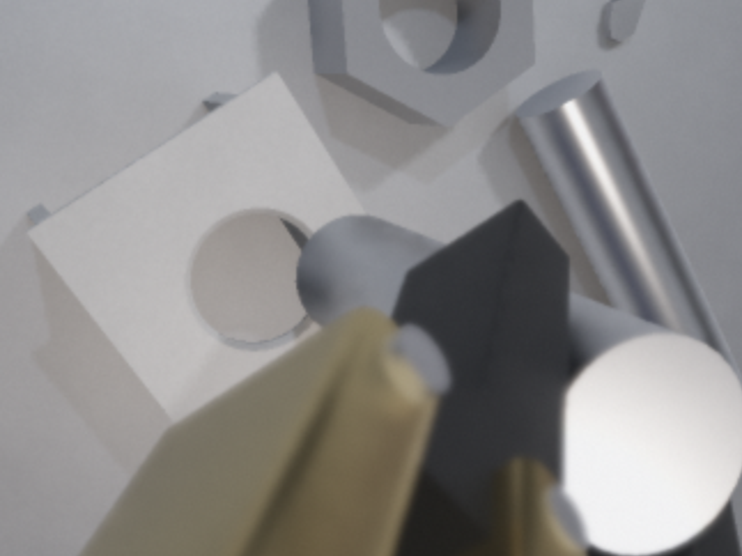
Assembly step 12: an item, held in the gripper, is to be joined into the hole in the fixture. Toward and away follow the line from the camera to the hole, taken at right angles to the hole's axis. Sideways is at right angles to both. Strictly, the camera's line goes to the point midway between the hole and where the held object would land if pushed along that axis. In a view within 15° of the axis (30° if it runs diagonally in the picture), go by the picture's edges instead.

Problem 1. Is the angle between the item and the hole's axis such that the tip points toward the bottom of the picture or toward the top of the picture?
up

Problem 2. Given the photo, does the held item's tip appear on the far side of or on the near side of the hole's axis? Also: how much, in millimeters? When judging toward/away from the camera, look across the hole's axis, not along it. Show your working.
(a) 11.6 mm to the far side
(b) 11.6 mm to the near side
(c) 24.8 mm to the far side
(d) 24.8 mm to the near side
Tip at (357, 276), hole at (259, 280)
Gap along the axis ≈ 7.3 mm
Pushed straight in, it lands at (342, 269)
Its miss has a component of 68.7 px to the far side
Scale that way ≈ 5.9 px/mm
Offset = 68.7 / 5.9 = 11.6 mm
Final answer: a

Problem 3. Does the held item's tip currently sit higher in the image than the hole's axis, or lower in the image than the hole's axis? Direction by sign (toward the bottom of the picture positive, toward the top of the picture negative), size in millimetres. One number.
-7.8

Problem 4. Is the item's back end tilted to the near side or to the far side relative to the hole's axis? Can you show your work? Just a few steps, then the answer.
Tip at (357, 276)
50 mm back along its center line: (467, 338)
If it were straight, that would be at (492, 338)
The difference has a component of 21.6 px to the near side
At about 7.15 px/mm, that's 21.6 / 7.15 = 3.0 mm
Its back end leans asin(3.0 / 50) = 3° that way, so its tip points to the far side
Final answer: near side
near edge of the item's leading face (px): (303, 247)
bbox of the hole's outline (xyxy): [192, 214, 322, 344]
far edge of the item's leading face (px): (409, 303)
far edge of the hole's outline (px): (315, 308)
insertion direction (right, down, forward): [-0.47, -0.18, 0.86]
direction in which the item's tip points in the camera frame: [-0.41, -0.18, 0.89]
